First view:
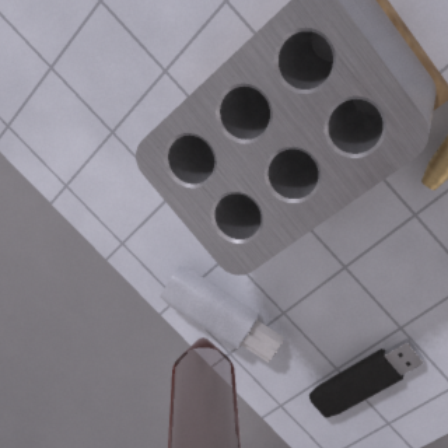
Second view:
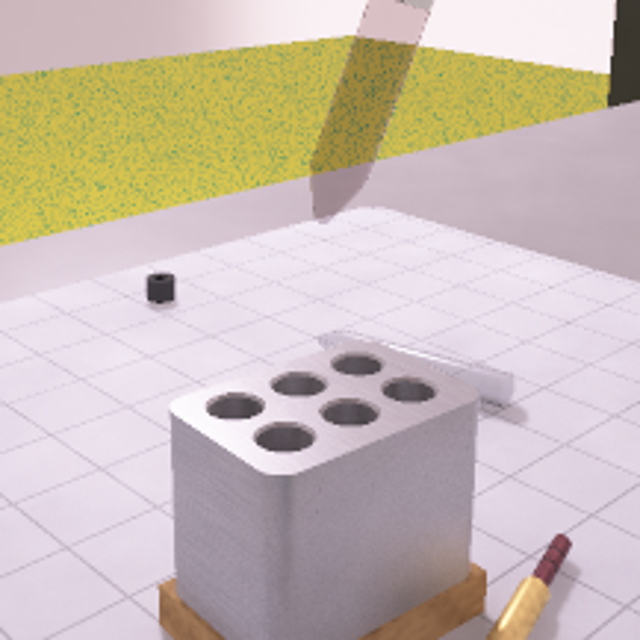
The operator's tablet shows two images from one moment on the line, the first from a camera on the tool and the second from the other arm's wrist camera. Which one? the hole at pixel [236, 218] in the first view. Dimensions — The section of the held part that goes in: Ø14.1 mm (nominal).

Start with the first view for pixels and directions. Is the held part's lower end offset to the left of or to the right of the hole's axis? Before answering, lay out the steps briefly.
Leading end at [203, 343], hole at [236, 218]
Gap along the axis ≈ 61.8 mm
Pushed straight in, it lands at [264, 246]
Its miss has a component of 28.7 px right
Scale that way ≈ 3.12 px/mm
Offset = 28.7 / 3.12 = 9.2 mm
=> Right
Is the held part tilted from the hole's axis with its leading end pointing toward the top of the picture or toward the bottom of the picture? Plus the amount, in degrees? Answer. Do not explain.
Up, 1 deg
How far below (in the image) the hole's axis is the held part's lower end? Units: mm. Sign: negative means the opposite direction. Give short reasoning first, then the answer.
Leading end at [203, 343], hole at [236, 218]
Gap along the axis ≈ 61.8 mm
Pushed straight in, it lands at [264, 246]
Its miss has a component of 25.0 px toward the bottom of the picture
Scale that way ≈ 2.99 px/mm
Offset = 25.0 / 2.99 = 8.4 mm
=> 8.4
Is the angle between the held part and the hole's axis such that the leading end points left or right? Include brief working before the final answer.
Leading end at [203, 343]
30 mm back along its center line: [204, 423]
If it were straight, that would be at [157, 416]
The difference has a component of 45.2 px right
At about 4.73 px/mm, that's 45.2 / 4.73 = 9.6 mm
Its rear end leans asin(9.6 / 30) = 19° that way, so its leading end points left
=> Left
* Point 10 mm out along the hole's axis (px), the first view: [227, 229]
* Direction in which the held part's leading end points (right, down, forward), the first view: [-0.02, -0.51, 0.86]
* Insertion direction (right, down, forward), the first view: [0.30, -0.47, 0.83]
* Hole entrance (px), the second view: [284, 436]
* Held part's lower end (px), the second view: [320, 221]
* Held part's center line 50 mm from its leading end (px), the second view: [392, 23]
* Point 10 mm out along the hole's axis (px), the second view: [284, 401]
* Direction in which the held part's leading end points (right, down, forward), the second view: [-0.33, 0.90, 0.28]
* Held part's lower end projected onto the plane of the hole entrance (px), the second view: [318, 453]
